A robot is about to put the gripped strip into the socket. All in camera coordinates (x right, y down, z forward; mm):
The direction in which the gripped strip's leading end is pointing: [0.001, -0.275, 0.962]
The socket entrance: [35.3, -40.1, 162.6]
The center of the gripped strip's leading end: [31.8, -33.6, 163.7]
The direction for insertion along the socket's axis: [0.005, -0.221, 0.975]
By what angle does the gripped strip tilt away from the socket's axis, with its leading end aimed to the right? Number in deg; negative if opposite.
0

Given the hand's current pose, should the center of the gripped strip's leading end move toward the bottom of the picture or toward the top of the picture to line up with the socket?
Up

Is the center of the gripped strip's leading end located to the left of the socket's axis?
Yes

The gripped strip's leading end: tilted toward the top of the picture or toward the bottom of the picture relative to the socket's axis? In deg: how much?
3° up
